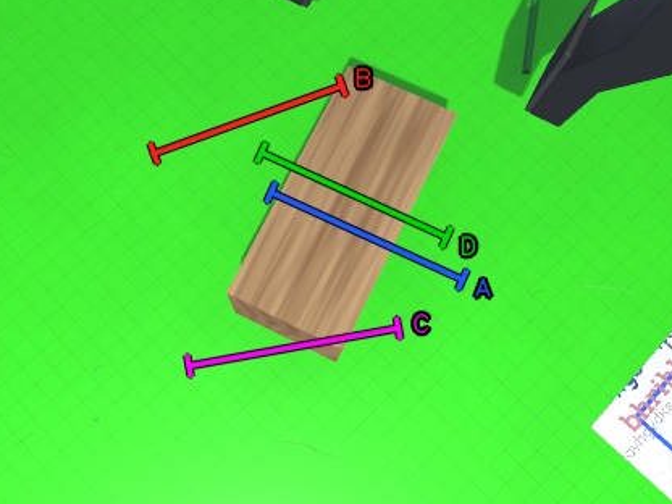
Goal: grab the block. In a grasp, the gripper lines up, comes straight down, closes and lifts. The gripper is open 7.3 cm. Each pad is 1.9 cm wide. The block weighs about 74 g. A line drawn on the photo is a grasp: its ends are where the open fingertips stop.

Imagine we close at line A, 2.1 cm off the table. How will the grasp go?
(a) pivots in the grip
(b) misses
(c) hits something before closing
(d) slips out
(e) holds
e
